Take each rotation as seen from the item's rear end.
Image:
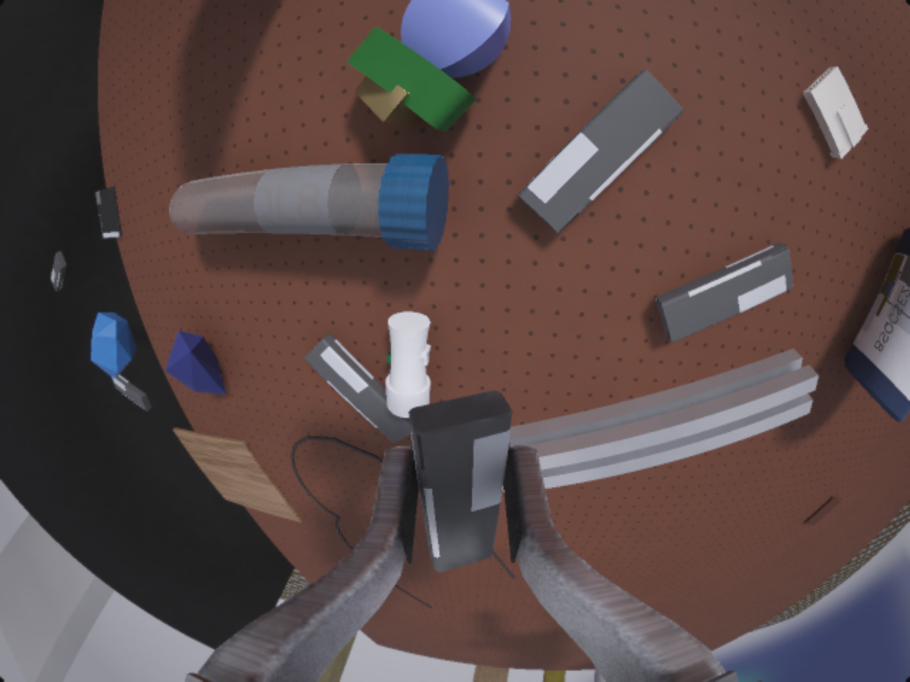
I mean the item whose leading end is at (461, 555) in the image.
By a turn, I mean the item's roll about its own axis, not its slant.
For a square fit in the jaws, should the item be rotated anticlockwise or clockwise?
clockwise
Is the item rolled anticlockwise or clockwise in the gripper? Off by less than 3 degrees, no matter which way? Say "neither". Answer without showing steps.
anticlockwise
